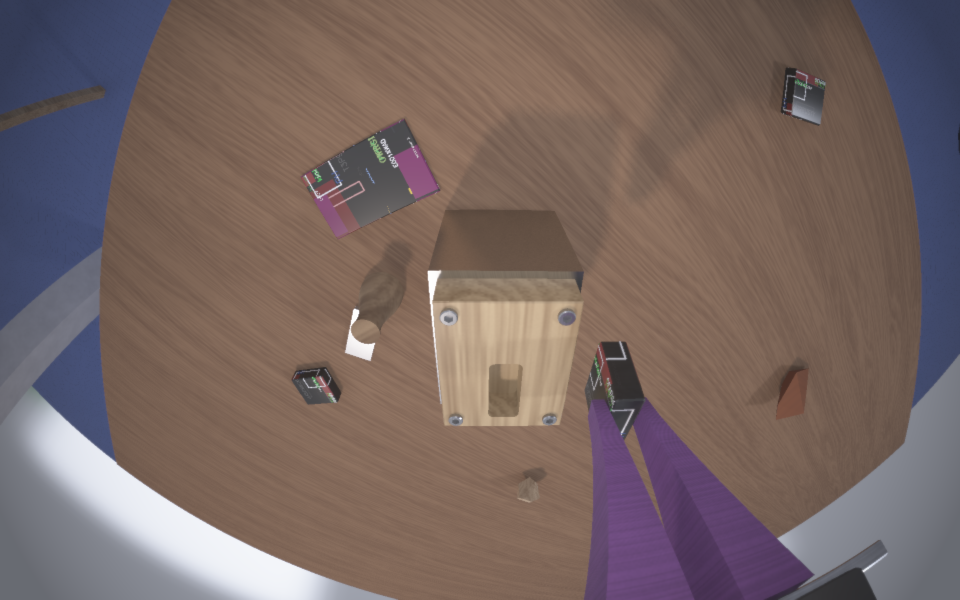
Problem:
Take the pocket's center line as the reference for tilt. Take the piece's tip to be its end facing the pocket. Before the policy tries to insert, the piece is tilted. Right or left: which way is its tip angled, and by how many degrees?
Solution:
Right, 2 degrees
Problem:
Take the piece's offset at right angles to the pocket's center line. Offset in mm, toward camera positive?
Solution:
4.2 mm
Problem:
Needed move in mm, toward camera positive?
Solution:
-4.2 mm
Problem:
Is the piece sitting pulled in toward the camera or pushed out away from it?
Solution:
Pulled in toward the camera, 4.2 mm.
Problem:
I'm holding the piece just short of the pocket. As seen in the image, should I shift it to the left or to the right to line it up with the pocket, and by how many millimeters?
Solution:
To the left, 40.2 mm
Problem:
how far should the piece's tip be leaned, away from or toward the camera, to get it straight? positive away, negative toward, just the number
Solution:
+5°
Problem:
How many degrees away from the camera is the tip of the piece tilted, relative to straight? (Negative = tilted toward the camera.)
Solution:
-5°
